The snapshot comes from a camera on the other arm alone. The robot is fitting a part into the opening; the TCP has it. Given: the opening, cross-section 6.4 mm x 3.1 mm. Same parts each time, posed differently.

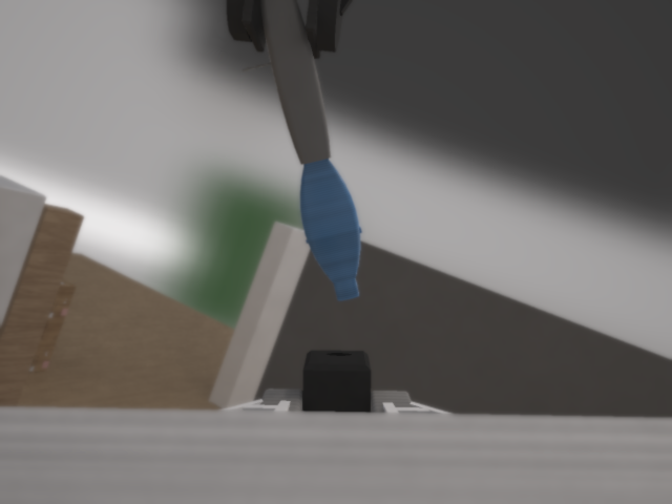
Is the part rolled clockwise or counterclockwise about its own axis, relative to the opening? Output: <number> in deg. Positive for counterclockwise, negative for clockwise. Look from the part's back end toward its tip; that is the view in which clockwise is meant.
2
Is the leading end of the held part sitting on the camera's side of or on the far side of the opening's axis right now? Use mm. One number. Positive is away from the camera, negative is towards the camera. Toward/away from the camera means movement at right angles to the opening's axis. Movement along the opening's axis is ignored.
-3.3

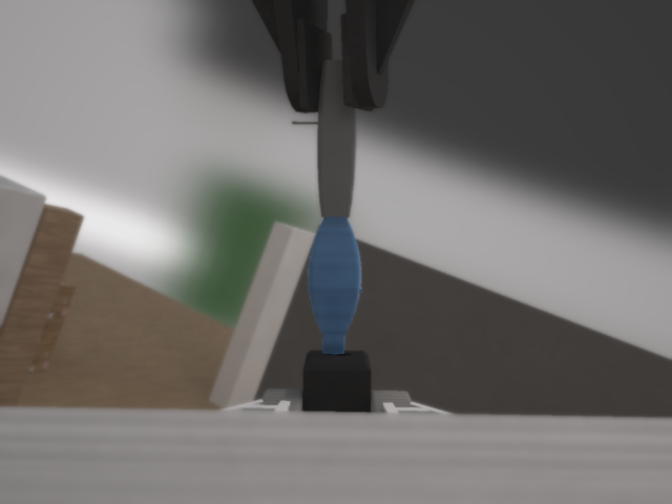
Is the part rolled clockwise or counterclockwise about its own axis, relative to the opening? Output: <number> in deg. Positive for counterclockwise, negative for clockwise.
1
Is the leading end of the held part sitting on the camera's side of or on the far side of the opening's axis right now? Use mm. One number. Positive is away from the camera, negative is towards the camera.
0.0

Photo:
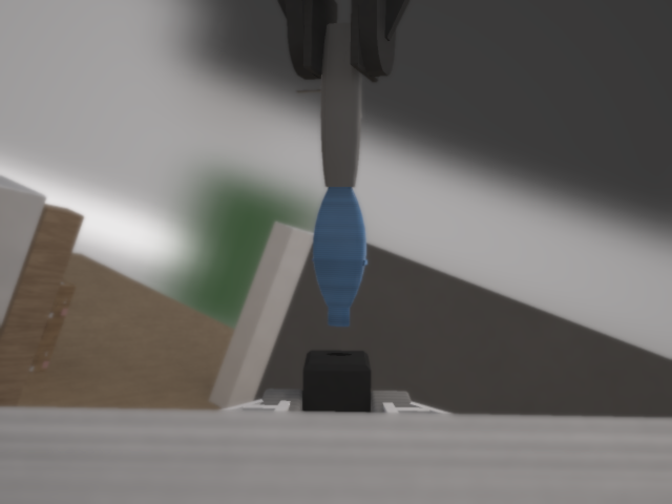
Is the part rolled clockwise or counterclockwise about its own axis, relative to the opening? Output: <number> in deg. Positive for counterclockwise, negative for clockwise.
-15
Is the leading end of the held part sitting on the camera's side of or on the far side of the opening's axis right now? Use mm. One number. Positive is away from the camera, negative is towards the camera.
-1.6

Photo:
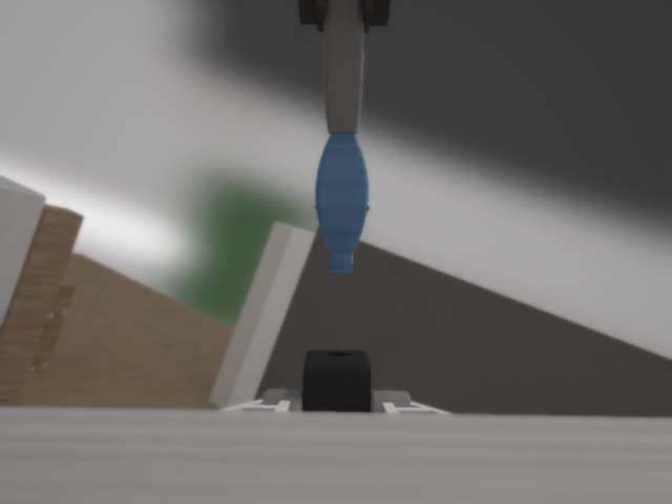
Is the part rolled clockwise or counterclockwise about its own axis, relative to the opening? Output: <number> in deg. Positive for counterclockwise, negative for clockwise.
0
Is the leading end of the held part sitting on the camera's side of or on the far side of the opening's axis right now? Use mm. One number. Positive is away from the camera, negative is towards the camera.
-0.3

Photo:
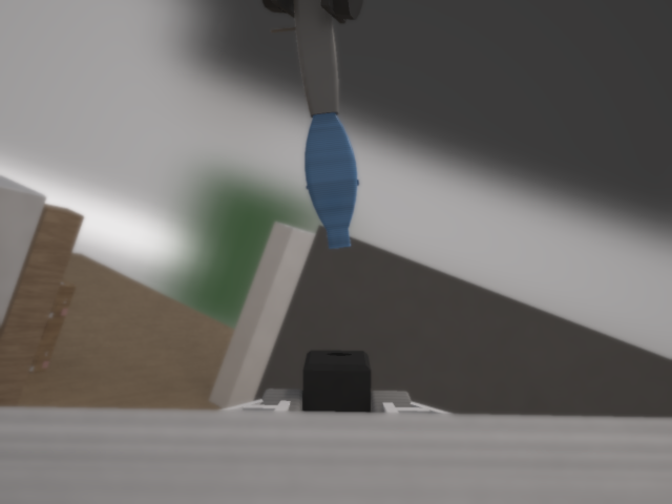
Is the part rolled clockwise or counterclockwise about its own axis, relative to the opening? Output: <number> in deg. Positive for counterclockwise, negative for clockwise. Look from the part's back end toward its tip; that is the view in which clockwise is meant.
1
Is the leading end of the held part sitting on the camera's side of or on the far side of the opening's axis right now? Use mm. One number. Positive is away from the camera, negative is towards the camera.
2.2
